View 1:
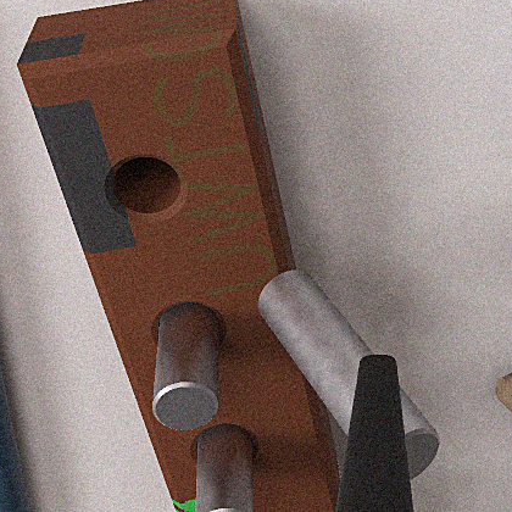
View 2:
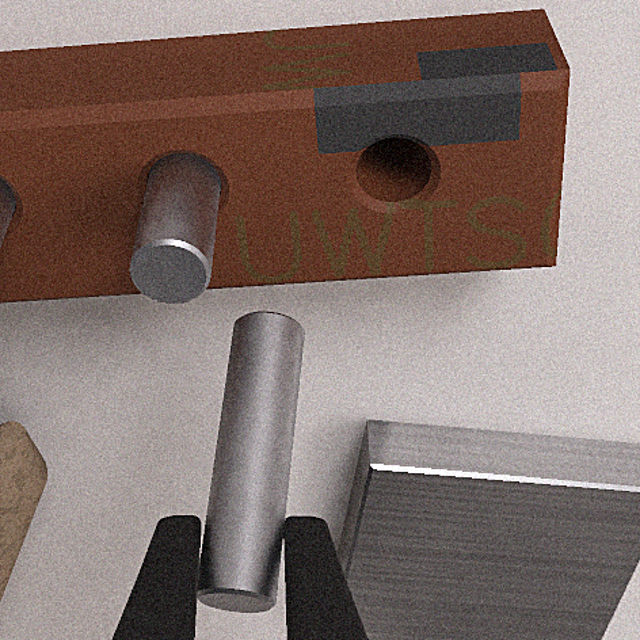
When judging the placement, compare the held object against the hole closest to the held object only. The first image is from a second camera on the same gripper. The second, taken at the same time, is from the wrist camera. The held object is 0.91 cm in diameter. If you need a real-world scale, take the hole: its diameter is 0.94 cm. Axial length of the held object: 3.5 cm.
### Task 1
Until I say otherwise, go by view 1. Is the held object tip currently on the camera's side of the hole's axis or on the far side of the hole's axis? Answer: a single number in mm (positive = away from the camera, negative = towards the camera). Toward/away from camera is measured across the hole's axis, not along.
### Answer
+12.8
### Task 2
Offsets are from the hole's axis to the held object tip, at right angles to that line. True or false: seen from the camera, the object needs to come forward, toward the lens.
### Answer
True
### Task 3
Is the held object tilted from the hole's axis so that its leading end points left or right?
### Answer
left
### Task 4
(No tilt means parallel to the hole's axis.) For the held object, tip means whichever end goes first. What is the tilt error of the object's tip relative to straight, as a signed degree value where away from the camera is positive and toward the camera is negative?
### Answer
-3°
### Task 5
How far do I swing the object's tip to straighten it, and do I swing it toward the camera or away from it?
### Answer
3°, away from the camera
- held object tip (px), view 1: [285, 293]
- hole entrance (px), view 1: [146, 189]
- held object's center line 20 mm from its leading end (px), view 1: [351, 381]
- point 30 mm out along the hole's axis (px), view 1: [129, 320]
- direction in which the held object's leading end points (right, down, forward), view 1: [-0.54, -0.50, 0.68]
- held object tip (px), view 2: [269, 326]
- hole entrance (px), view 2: [394, 174]
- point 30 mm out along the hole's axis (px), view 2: [414, 332]
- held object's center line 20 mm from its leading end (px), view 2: [250, 476]
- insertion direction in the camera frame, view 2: [0.00, -0.60, 0.80]
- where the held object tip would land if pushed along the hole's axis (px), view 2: [270, 288]
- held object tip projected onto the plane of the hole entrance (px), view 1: [282, 262]
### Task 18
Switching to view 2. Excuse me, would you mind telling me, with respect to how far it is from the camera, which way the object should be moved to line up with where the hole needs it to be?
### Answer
Nearer the camera
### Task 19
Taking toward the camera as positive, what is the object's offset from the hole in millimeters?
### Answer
-16.9 mm
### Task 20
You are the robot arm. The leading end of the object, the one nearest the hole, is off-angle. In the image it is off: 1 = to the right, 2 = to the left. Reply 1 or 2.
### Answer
1
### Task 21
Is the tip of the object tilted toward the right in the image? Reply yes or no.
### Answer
yes
